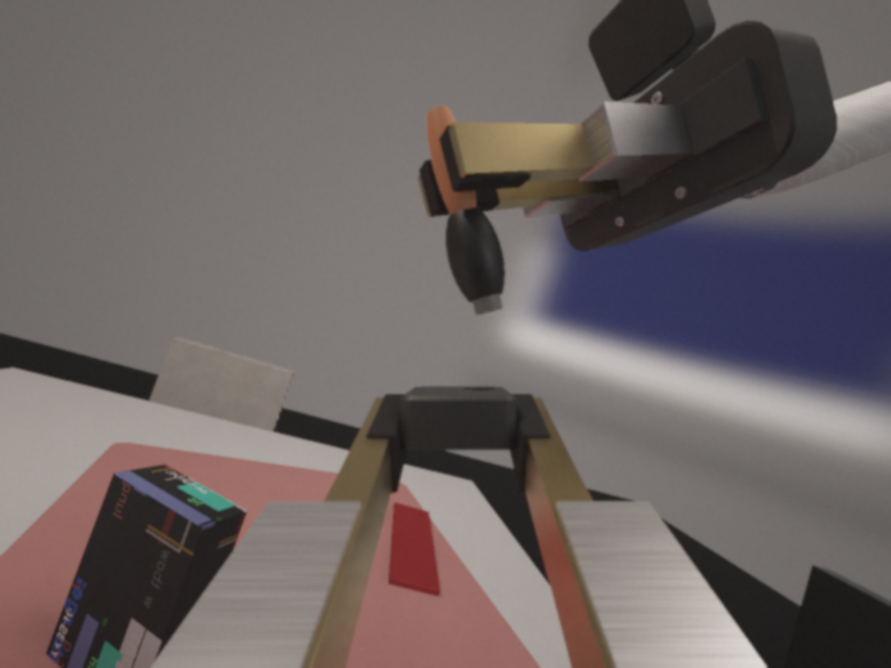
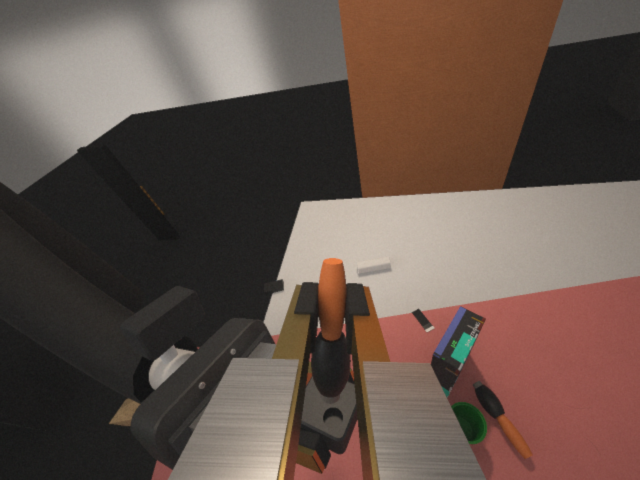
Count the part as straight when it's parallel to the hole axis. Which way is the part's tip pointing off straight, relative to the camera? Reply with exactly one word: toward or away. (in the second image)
toward

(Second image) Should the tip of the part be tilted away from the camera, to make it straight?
Yes

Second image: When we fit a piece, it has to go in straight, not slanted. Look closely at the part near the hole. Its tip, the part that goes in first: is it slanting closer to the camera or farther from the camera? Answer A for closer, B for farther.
A

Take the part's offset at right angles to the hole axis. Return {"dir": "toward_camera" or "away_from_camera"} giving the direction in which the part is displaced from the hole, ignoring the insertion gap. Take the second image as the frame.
{"dir": "toward_camera"}

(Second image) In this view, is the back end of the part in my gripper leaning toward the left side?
No
